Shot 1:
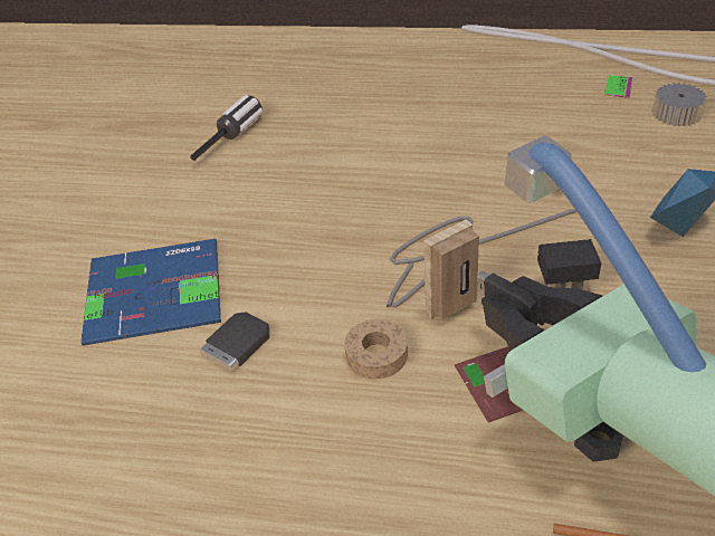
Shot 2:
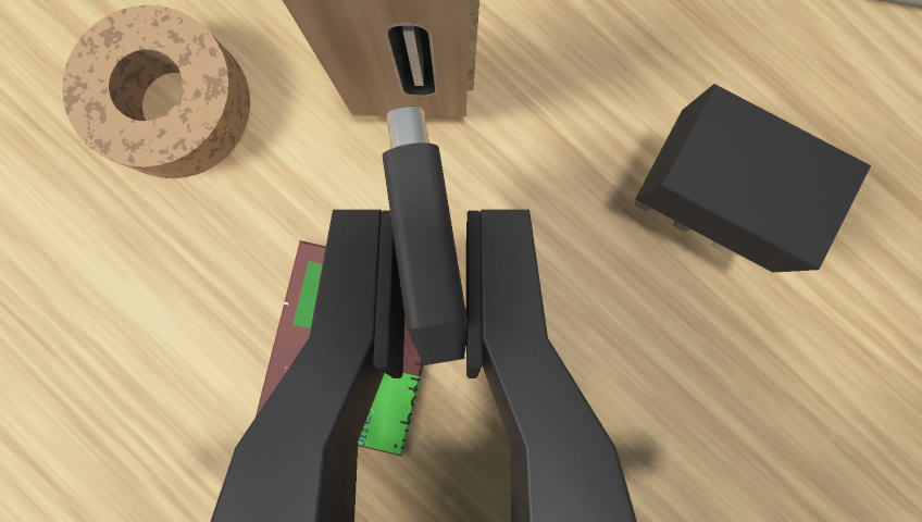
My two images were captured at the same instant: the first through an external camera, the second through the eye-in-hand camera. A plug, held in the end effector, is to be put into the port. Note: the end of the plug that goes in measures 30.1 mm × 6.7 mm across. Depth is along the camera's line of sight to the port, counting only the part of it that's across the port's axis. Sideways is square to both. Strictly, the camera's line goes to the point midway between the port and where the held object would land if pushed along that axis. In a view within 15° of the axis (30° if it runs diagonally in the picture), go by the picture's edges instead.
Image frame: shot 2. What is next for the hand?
Swing the plug's rear end 9 degrees left and 7 degrees farther from the camera, pivoting on its leading end. Shift the plug 2.8 mm farther from the camera. Then slide it straight in.
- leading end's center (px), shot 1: (481, 289)
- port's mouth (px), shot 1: (464, 278)
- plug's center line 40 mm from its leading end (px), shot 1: (529, 315)
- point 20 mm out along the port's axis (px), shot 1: (483, 294)
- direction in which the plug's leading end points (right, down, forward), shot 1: [-0.66, -0.40, 0.64]
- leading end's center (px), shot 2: (412, 142)
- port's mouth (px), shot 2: (414, 65)
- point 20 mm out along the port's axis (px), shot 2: (413, 160)
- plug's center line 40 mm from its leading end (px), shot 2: (443, 342)
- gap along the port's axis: 17.0 mm
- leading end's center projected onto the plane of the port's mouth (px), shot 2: (413, 59)
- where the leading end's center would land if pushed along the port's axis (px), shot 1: (464, 275)
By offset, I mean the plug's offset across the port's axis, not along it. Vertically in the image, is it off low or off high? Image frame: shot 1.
High
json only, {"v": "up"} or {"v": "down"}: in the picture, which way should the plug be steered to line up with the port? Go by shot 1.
{"v": "down"}
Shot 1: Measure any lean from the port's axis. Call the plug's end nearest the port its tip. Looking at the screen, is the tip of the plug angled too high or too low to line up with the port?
Too low
